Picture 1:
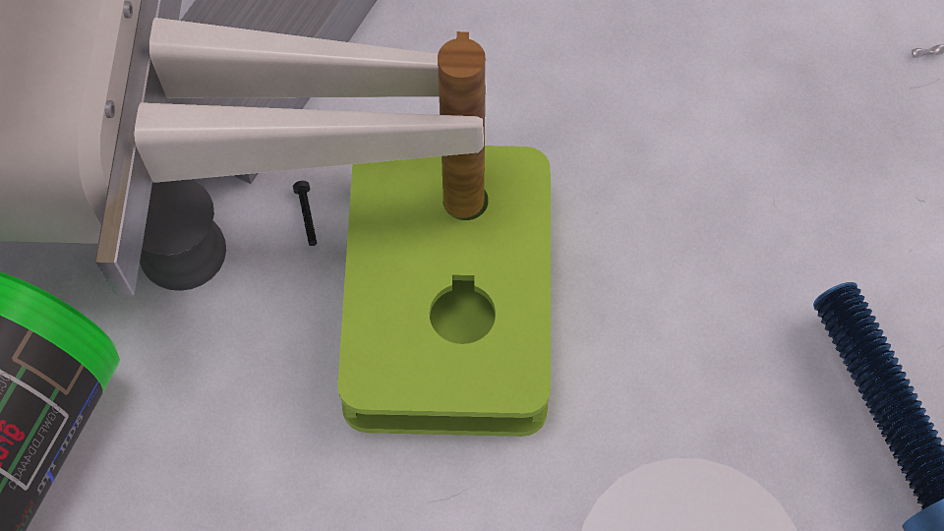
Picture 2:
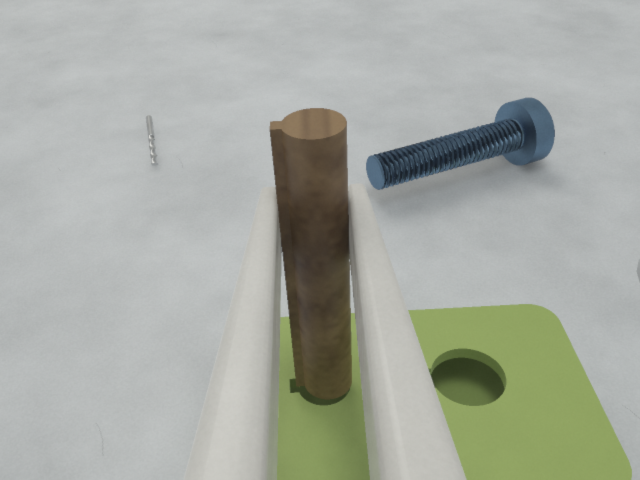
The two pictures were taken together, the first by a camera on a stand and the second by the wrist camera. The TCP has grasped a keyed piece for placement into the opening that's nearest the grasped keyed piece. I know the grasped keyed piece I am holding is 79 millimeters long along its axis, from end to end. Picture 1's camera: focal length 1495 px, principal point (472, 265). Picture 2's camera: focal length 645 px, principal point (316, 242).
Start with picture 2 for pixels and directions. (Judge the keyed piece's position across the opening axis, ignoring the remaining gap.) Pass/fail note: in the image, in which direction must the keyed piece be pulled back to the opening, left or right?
Left
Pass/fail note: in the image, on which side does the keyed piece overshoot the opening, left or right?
Right
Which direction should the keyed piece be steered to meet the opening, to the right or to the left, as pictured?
It should be steered to the left.
